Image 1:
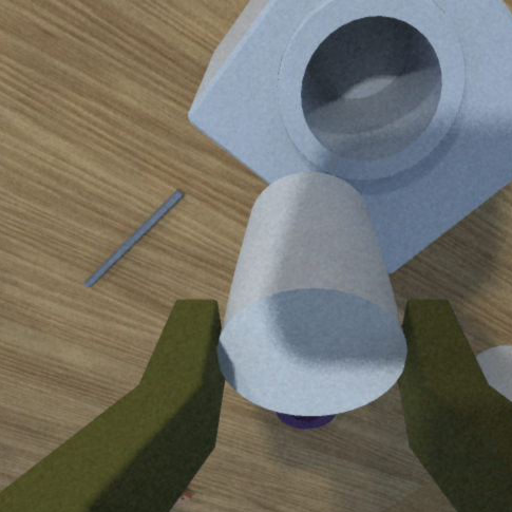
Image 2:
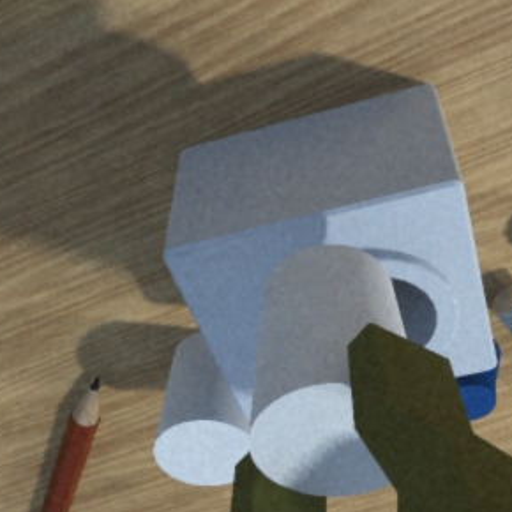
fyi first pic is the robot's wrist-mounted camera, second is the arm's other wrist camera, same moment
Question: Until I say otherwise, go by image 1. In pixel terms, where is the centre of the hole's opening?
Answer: (370, 95)
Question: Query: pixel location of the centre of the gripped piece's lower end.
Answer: (309, 227)
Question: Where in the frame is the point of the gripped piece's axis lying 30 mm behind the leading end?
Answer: (311, 321)
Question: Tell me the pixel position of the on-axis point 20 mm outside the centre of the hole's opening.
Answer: (381, 135)
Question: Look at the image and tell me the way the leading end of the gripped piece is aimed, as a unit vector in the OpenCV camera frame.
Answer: [0.00, -0.69, 0.73]
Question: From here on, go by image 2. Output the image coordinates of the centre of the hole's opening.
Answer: (375, 324)
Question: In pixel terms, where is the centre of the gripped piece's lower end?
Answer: (328, 294)
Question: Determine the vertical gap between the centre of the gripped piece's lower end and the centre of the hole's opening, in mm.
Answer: 15.5 mm
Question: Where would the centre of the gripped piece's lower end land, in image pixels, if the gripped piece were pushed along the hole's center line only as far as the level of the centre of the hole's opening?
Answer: (325, 248)
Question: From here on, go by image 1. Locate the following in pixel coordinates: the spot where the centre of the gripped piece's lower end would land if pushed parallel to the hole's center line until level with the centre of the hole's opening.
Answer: (309, 191)
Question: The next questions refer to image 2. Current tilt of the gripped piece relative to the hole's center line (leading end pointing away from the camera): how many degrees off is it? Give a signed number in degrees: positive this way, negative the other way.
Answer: 0
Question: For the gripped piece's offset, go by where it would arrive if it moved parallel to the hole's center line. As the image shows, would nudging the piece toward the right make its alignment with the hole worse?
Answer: No
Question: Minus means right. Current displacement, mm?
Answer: 9.7 mm
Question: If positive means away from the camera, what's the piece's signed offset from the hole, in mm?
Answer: -24.4 mm
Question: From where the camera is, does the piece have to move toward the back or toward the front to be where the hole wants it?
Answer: back
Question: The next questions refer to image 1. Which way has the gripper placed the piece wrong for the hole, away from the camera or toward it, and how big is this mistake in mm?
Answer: Away from the camera, 20.5 mm.
